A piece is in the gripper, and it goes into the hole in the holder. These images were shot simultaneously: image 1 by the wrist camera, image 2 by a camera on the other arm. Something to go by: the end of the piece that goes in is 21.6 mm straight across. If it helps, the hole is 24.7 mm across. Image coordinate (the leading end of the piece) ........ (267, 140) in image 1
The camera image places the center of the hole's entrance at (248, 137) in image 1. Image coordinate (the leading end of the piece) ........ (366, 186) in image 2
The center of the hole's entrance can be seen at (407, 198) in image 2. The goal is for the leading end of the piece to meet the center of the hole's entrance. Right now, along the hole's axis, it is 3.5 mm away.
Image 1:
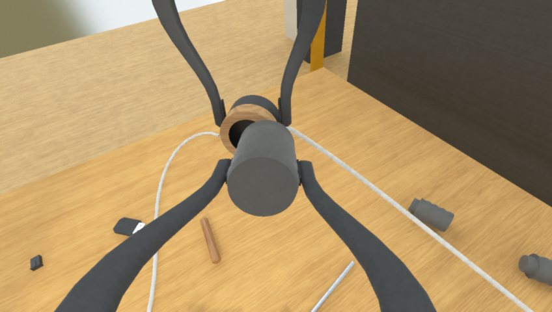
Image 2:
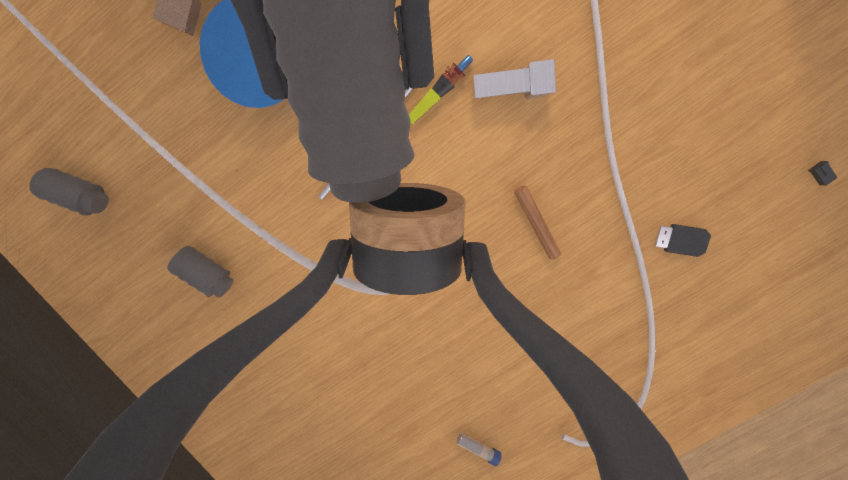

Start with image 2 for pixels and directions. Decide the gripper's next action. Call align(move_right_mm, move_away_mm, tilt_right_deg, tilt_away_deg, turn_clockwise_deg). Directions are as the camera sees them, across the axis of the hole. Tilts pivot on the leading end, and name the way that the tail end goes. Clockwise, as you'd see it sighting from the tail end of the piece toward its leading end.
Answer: align(12.4, -1.4, 7, 9, 0)
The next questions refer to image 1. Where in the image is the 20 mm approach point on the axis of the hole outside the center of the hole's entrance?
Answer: (241, 156)
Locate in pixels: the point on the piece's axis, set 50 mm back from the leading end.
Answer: (262, 184)
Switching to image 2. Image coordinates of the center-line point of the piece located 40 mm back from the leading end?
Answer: (338, 42)
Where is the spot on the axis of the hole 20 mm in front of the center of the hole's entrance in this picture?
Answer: (407, 132)
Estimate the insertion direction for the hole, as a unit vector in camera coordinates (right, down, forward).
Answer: [-0.02, 0.91, 0.40]
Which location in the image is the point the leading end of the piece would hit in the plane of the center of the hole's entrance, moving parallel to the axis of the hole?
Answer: (367, 197)
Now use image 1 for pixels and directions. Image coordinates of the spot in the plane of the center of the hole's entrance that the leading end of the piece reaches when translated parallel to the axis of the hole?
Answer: (268, 137)
